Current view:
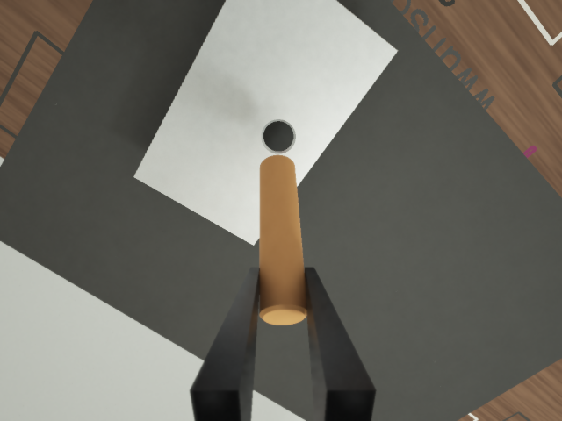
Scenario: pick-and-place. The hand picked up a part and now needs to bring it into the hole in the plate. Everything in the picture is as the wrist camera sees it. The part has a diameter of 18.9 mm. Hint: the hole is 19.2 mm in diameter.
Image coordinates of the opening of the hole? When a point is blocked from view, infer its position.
[278, 137]
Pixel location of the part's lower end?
[277, 166]
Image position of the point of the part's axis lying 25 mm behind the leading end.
[278, 202]
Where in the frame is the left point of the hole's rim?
[263, 137]
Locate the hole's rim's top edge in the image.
[278, 121]
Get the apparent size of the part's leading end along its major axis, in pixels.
30
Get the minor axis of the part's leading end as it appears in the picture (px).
22
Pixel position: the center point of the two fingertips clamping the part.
[282, 273]
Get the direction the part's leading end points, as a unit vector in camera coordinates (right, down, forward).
[-0.04, -0.79, 0.62]
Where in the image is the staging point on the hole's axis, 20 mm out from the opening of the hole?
[278, 144]
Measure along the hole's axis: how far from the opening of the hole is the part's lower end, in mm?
Hard to tell when looking along the axis: about 25 to 48 mm. A side view would settle it.
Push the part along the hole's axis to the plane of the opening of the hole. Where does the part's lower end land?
[278, 148]
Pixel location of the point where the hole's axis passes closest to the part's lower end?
[277, 153]
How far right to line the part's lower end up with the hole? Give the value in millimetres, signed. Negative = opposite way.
0.3
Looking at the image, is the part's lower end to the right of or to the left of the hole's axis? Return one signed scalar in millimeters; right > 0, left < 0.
-0.3
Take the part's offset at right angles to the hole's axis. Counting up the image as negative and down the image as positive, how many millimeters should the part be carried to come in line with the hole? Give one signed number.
-7.0 mm
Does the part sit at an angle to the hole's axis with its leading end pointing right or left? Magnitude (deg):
2° left
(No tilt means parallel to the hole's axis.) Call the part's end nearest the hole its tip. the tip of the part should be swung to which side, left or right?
right
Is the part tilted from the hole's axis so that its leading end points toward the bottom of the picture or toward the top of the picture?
Up
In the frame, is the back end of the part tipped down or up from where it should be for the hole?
down
